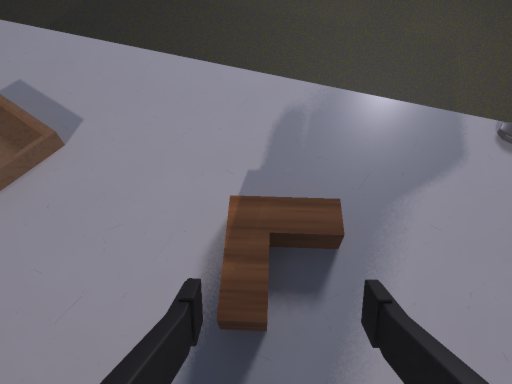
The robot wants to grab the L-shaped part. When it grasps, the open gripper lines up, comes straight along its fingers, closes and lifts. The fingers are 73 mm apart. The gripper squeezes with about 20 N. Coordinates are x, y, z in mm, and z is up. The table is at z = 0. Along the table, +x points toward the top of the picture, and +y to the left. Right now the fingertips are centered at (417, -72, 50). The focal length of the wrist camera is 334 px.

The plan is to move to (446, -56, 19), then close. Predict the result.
It's held firmly, and lifts cleanly.
